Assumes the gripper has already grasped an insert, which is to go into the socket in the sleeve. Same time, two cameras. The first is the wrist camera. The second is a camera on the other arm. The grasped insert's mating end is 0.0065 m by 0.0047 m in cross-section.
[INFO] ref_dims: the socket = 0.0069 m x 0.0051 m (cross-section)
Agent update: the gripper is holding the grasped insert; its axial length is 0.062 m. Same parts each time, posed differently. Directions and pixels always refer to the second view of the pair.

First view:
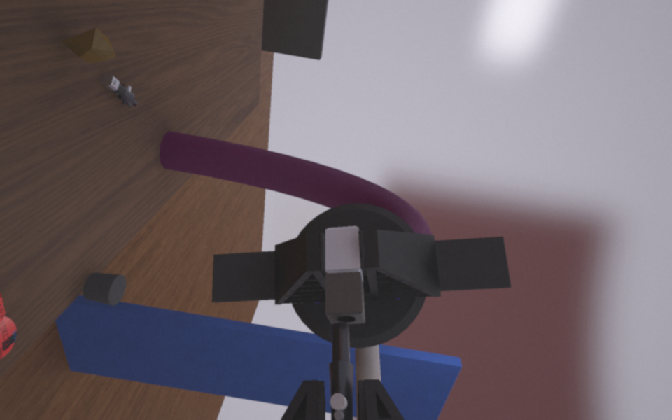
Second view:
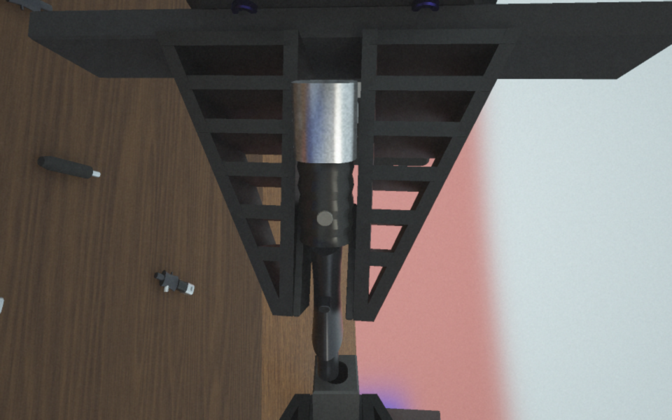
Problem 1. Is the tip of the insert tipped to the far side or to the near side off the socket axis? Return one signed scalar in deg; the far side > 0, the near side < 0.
0.2
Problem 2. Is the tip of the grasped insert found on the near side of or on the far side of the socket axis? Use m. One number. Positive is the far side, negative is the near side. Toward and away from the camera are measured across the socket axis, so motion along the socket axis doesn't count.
-0.0010
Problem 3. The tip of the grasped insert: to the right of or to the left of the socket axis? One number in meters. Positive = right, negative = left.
-0.0018
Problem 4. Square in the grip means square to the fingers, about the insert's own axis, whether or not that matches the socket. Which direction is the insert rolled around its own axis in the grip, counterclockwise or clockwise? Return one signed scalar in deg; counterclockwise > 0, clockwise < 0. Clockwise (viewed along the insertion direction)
4.5
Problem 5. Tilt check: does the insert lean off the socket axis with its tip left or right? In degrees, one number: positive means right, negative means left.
0.1
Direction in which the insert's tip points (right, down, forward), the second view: [0.00, 0.94, 0.35]

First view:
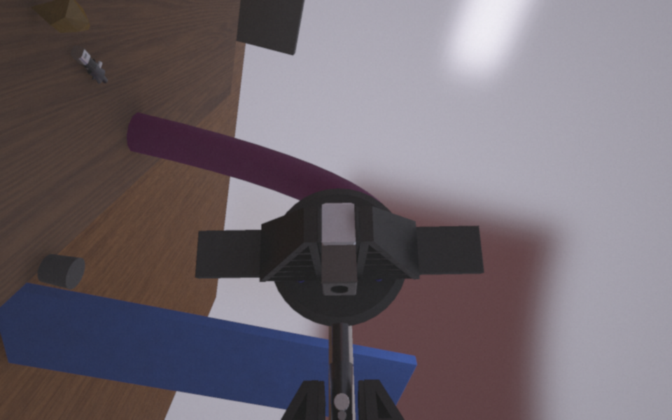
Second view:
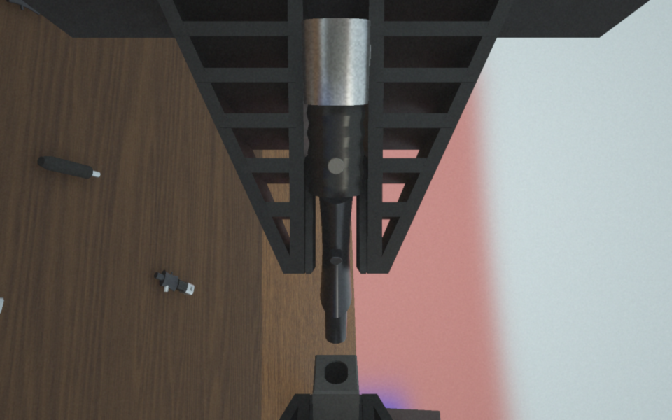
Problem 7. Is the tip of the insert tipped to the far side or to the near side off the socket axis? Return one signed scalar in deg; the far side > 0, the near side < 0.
0.0
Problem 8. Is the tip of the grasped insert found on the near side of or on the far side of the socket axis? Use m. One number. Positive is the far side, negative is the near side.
0.0000
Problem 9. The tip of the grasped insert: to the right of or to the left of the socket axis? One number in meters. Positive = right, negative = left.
0.0000
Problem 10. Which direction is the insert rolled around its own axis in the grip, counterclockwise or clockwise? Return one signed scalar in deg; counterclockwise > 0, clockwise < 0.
0.0
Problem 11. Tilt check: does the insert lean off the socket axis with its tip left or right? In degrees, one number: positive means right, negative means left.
0.0
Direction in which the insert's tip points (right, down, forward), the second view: [0.00, 0.94, 0.35]

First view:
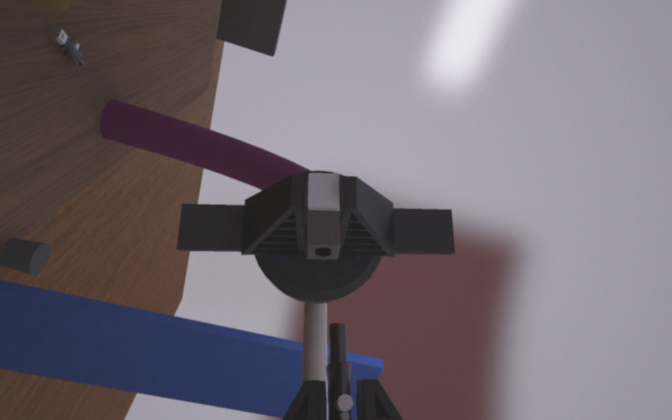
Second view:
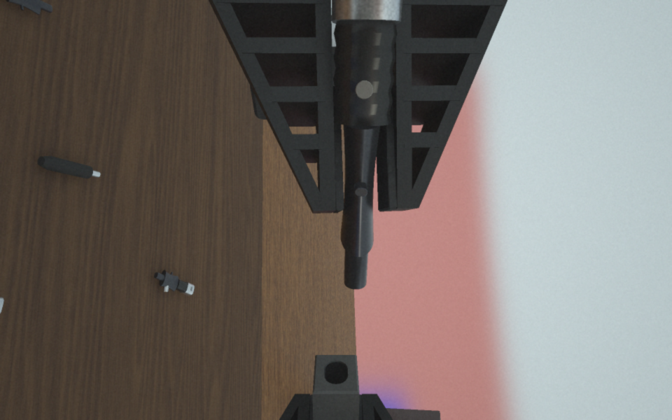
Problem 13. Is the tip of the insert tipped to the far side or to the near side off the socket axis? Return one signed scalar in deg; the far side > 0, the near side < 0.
1.6
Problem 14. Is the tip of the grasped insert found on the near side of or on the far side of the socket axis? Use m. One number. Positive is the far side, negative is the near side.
0.0014
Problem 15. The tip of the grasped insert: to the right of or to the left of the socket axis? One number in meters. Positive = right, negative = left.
0.0040
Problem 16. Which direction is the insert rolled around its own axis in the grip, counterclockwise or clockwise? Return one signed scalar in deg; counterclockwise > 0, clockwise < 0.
-6.3
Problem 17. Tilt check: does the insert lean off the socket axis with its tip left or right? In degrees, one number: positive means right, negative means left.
-1.0
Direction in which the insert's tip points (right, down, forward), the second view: [-0.02, 0.93, 0.38]

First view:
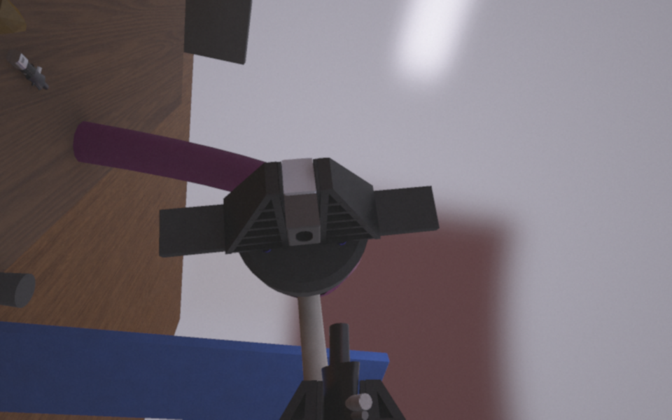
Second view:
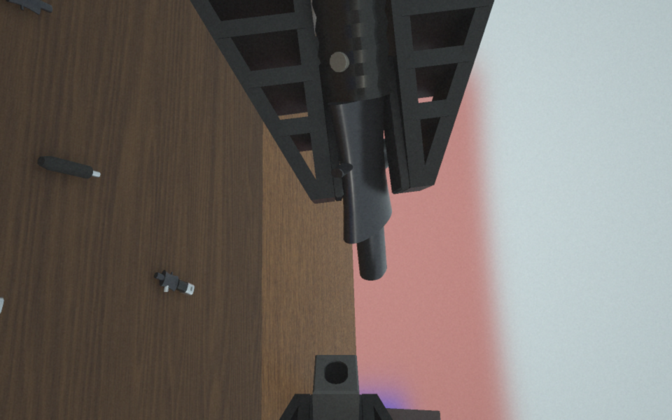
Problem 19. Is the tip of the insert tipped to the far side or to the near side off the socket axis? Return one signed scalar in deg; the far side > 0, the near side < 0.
1.7
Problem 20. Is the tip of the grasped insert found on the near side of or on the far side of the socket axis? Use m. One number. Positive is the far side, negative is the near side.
-0.0026
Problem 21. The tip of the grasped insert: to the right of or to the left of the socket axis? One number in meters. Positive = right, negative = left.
0.0075
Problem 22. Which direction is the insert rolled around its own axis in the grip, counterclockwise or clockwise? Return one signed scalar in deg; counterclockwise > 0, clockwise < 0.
-29.0
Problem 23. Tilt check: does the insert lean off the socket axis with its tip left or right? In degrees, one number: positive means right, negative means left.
6.4
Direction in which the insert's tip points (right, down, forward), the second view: [0.11, 0.92, 0.37]

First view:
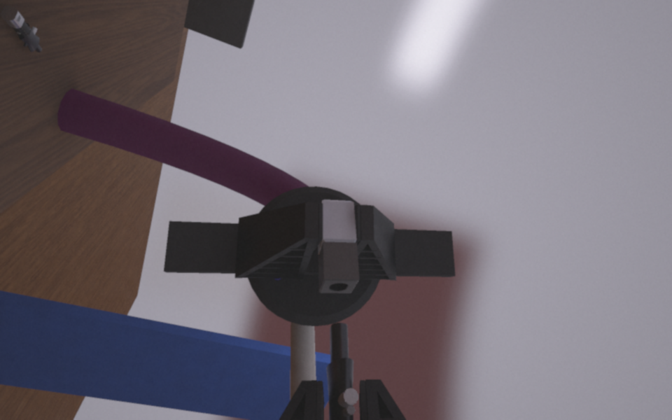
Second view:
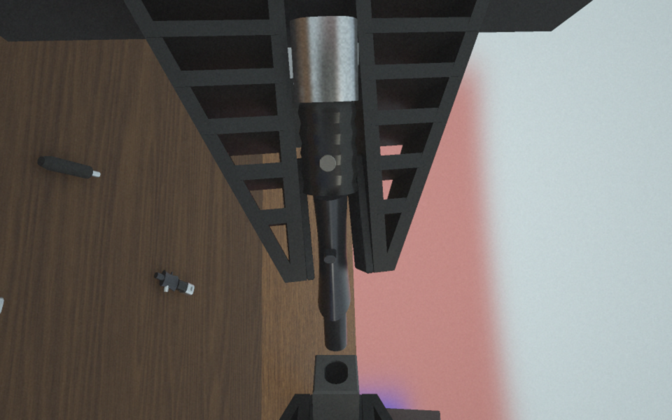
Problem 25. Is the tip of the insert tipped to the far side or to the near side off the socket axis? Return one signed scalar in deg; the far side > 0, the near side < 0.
-4.1
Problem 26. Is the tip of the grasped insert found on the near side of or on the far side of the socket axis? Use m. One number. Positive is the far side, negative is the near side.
-0.0028
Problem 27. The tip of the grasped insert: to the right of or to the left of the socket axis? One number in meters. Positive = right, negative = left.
0.0000
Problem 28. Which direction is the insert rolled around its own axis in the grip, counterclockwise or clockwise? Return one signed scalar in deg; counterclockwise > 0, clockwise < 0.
-11.6
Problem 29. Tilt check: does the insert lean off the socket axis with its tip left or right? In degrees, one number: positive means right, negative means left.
1.8
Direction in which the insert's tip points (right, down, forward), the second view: [0.03, 0.96, 0.28]
